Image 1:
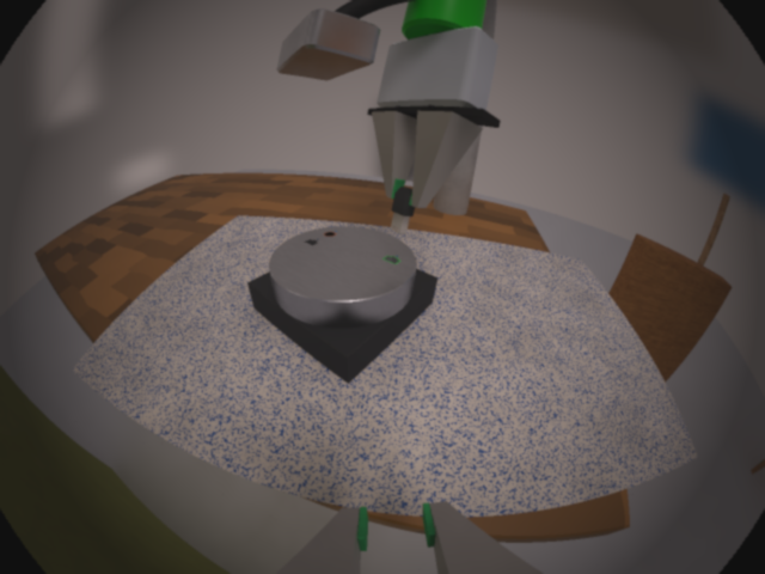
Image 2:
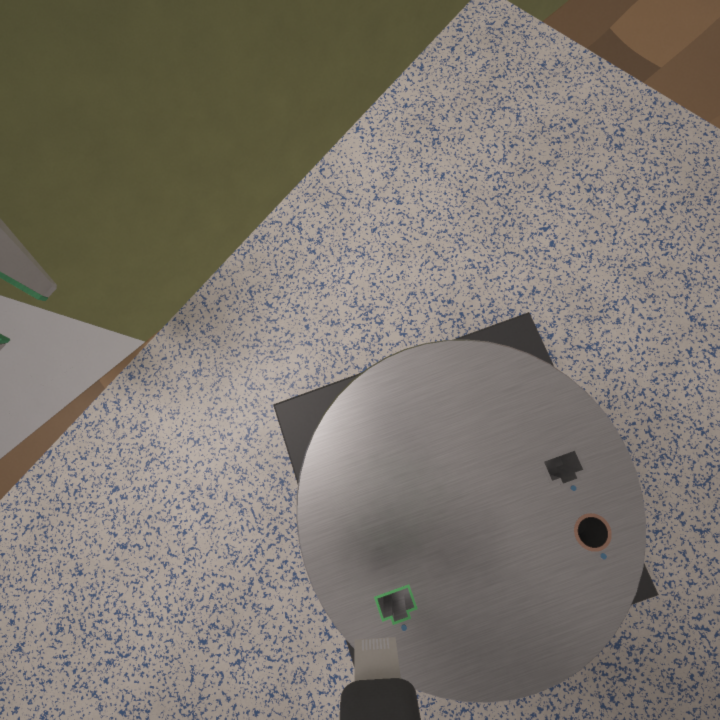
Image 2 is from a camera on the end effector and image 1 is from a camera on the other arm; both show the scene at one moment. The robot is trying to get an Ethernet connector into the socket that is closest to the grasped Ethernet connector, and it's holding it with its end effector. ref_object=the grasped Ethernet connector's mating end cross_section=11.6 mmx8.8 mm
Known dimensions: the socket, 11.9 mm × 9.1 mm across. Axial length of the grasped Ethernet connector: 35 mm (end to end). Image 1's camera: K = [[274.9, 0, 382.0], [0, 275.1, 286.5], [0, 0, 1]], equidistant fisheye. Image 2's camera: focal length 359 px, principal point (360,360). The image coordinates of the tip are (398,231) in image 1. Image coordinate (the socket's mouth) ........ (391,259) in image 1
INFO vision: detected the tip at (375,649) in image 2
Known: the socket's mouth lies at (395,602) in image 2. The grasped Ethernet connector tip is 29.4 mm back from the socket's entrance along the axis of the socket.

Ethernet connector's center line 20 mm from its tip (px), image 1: (403,207)
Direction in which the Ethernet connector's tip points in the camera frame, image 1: [-0.19, 0.88, 0.43]
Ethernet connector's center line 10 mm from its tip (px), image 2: (377,681)
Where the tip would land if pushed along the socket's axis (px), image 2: (377,597)
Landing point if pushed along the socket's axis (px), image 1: (394,263)
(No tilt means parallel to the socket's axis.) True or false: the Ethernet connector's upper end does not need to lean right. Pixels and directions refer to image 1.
true
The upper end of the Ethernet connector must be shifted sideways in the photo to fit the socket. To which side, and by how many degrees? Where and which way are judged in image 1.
Left, 6°
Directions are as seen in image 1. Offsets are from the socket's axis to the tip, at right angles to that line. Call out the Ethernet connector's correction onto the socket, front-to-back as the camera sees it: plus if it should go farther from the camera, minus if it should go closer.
+6 mm
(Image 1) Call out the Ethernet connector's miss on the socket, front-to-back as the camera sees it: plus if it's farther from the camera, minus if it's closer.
-6 mm
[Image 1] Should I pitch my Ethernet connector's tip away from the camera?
Yes.
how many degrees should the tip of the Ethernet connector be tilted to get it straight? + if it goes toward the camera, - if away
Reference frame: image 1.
-10°
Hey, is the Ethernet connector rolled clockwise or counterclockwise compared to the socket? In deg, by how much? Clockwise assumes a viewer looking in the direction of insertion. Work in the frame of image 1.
16 degrees clockwise
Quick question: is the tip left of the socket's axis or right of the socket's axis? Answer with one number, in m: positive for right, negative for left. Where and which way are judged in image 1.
0.003
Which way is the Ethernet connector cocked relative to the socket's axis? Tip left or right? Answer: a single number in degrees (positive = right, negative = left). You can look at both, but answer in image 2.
-4
